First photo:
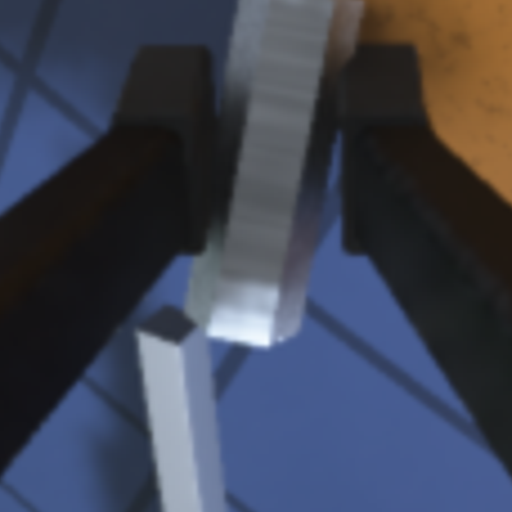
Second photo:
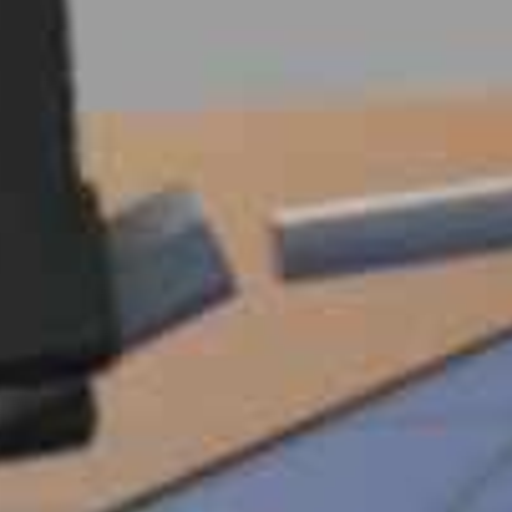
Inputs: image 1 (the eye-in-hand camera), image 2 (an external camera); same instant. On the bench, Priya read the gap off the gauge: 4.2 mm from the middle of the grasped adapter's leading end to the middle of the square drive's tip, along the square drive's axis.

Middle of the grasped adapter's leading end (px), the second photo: (212, 236)
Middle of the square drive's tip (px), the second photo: (276, 250)
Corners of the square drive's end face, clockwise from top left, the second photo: (266, 214), (279, 221), (285, 286), (272, 278)

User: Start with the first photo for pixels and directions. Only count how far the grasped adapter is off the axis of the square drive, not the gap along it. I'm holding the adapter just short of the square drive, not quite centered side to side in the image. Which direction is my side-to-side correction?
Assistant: Leftward.

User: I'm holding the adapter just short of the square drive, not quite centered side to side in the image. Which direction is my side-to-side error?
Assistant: Rightward.
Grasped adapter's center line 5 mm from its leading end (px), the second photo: (166, 260)
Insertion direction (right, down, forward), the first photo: [0.00, 0.92, 0.40]

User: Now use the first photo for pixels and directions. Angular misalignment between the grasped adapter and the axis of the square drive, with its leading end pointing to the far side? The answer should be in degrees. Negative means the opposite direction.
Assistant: -15.8
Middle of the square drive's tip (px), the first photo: (171, 323)
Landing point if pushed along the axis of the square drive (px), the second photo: (254, 230)
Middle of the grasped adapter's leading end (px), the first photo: (240, 324)

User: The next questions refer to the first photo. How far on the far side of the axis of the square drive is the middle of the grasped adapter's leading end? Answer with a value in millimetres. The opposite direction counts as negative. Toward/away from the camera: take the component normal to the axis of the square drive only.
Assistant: -7

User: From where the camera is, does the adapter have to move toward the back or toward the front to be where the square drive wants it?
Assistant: back
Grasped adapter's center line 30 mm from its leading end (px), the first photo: (288, 70)
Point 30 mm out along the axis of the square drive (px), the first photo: (148, 103)
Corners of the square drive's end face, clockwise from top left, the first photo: (135, 330), (165, 302), (207, 317), (178, 346)
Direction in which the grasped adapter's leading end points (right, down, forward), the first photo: [-0.19, 0.98, 0.10]
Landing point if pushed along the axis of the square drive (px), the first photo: (243, 353)

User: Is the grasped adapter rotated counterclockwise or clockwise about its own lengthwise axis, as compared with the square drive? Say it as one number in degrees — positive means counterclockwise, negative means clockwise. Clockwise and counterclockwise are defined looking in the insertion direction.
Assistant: 27.6

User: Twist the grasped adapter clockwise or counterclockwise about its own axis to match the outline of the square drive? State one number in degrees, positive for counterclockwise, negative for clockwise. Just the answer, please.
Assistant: -27.6

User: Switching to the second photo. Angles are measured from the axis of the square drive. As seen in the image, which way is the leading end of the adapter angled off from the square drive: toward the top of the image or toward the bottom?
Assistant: top

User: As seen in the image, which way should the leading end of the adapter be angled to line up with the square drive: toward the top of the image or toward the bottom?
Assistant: bottom

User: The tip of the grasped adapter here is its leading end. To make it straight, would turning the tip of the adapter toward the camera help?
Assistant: No

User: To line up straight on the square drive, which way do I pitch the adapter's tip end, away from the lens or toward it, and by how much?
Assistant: Away from the lens, 5.7°
